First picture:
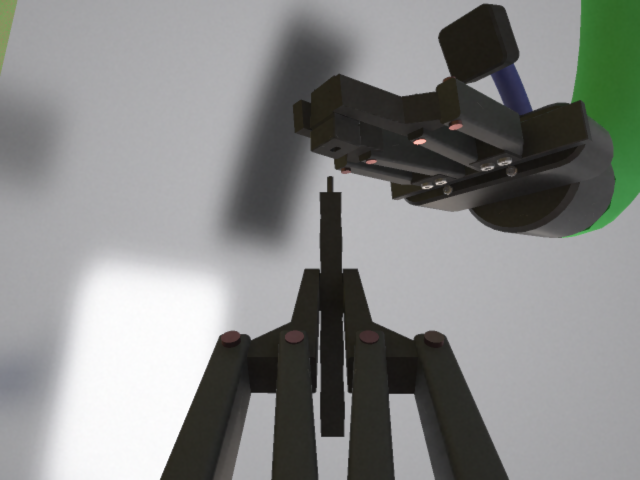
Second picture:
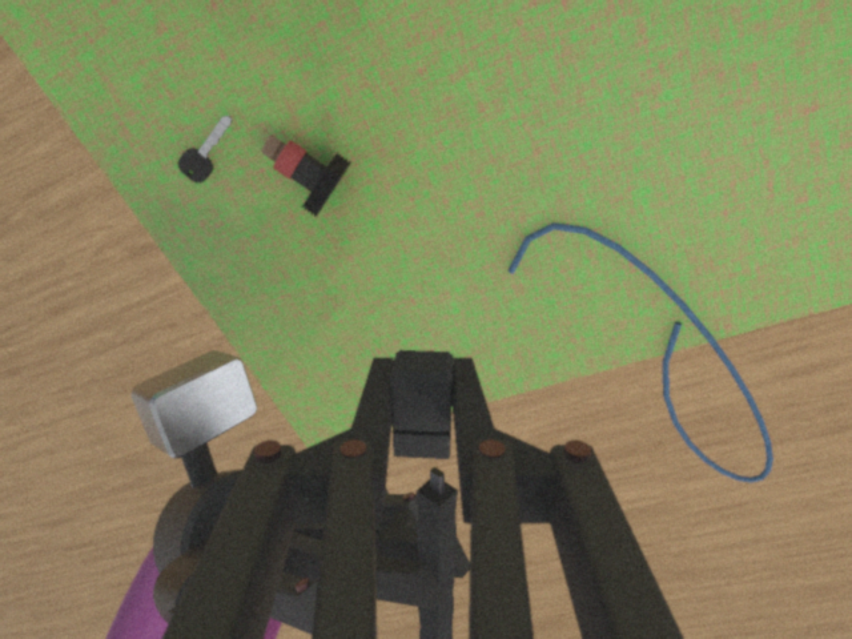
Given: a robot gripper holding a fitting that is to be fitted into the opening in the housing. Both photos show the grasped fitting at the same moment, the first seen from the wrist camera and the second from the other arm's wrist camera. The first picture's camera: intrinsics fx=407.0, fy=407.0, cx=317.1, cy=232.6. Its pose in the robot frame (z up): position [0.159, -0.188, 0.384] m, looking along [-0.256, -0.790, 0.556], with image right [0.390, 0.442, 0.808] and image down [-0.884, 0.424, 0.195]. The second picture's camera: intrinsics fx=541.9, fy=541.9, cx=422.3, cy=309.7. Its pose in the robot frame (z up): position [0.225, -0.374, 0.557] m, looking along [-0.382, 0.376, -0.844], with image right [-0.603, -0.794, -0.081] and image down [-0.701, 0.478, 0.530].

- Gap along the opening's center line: 9 mm
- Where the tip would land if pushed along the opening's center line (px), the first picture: x=330, y=153
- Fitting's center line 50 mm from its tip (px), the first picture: x=331, y=326
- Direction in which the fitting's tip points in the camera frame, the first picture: [0.00, -0.97, 0.23]
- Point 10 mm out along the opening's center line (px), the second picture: x=423, y=472
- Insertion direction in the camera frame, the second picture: [-0.01, -0.88, -0.48]
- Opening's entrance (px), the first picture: x=335, y=149
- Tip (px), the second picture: x=437, y=471
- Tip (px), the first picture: x=330, y=178
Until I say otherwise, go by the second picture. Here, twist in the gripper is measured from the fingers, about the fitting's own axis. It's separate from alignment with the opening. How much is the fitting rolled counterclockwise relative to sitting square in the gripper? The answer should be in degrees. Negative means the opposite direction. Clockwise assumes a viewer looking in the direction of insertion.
-1
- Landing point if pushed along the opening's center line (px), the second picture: x=437, y=444
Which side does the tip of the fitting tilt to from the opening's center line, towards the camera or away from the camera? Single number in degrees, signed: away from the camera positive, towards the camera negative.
0
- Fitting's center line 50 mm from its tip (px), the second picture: x=436, y=595
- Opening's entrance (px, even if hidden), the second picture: x=423, y=442
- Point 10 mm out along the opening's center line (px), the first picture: x=335, y=176
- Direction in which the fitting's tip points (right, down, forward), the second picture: [-0.01, -0.88, -0.48]
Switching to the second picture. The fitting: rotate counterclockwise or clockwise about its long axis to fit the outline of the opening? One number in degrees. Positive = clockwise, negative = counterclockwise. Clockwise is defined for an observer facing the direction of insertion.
37
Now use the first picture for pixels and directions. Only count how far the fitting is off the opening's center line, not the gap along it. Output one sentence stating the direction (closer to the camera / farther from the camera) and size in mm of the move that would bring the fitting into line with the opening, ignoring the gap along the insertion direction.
Move it 3 mm closer to the camera.
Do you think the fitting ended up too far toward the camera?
No
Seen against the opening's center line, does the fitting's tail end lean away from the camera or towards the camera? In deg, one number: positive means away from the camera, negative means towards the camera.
0
